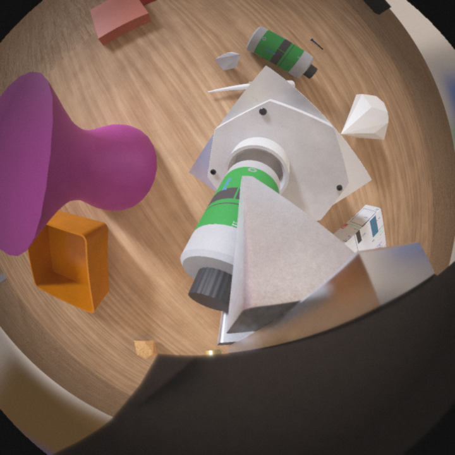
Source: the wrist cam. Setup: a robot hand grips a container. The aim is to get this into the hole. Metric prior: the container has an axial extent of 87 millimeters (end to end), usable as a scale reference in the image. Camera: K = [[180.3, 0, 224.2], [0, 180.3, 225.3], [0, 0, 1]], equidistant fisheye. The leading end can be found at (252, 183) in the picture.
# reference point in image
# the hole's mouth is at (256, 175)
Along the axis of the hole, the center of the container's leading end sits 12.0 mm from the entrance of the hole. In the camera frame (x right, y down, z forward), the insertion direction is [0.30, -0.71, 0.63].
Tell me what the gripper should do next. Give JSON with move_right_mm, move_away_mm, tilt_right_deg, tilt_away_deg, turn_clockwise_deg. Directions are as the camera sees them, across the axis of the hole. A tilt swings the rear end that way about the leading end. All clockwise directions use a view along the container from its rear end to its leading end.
{"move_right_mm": 0.2, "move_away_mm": 0.0, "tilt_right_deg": 0, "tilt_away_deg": 0, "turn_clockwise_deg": 0}

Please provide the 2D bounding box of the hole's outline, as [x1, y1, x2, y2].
[230, 151, 282, 196]

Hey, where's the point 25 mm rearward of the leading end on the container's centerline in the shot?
(245, 206)

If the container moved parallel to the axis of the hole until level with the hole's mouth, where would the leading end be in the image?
(255, 175)

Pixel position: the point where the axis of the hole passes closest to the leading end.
(253, 183)
